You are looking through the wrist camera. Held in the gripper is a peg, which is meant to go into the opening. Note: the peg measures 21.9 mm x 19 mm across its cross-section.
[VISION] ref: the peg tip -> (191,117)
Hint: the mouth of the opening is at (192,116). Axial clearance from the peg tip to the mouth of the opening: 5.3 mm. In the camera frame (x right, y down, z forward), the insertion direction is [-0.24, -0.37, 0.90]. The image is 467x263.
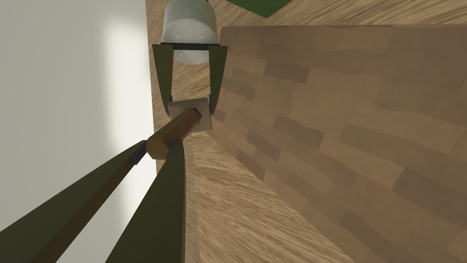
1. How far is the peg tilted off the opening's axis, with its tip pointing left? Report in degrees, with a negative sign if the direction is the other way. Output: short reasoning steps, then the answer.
Tip at (191,117)
50 mm back along its center line: (172,135)
If it were straight, that would be at (193,134)
The difference has a component of 21.3 px left
At about 1.13 px/mm, that's 21.3 / 1.13 = 18.8 mm
Its back end leans asin(18.8 / 50) = 22° that way, so its tip points right
Final answer: -22
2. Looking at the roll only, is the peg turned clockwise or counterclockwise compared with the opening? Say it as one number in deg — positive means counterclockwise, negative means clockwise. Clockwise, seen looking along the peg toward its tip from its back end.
-4
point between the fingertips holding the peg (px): (163,142)
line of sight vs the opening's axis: 18 degrees
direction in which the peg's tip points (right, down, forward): [0.15, -0.39, 0.91]
